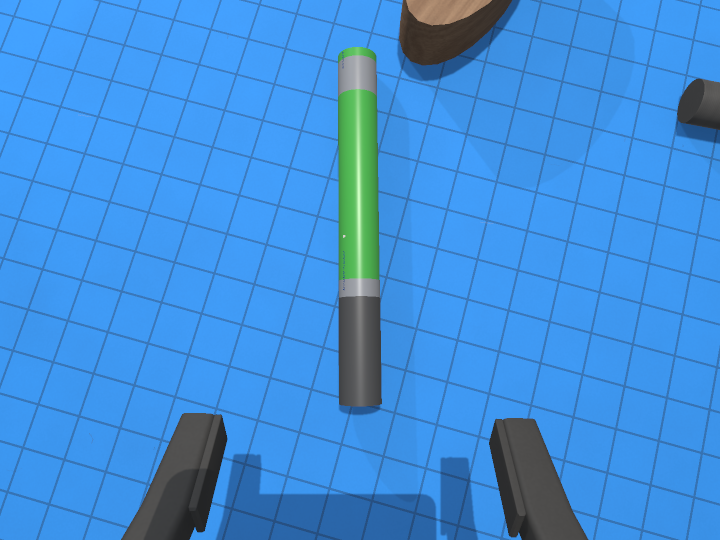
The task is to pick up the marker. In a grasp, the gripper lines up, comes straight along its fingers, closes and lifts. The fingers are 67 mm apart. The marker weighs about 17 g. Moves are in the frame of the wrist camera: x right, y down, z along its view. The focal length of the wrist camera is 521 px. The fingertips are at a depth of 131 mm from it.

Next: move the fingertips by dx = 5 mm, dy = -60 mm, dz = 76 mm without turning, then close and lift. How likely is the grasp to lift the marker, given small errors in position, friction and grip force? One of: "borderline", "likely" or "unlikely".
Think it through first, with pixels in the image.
Open fingertips: (286, 218) and (455, 221)
Their height above the table: 7 mm
Way in: clear.
The fingers overlap it by 18 mm from their tips.
Width at the pads: 15 mm
Once gripped, the pads press on it head-on.
Weight: about 17 g
Center of mass: (358, 223)
The pads can hold that.
Answer: likely

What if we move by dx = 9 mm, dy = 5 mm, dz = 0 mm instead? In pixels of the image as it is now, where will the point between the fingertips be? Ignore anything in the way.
(392, 448)

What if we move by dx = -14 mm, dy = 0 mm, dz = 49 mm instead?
(318, 385)
